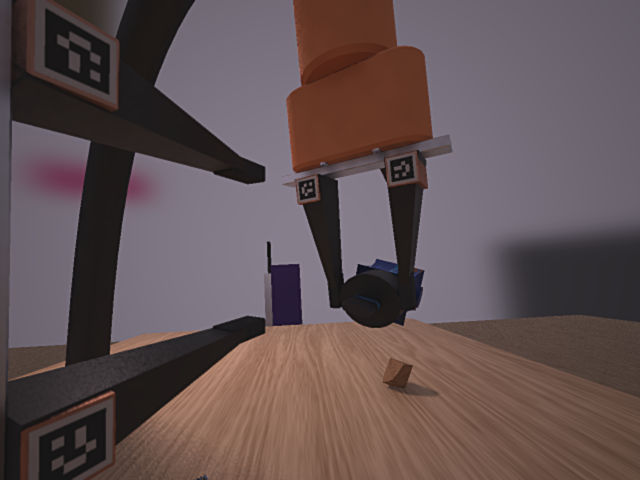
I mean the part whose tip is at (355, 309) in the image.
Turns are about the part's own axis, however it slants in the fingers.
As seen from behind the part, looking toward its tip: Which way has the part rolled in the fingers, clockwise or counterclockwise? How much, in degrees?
17° counterclockwise
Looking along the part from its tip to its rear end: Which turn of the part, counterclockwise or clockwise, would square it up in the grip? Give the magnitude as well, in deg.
17° counterclockwise
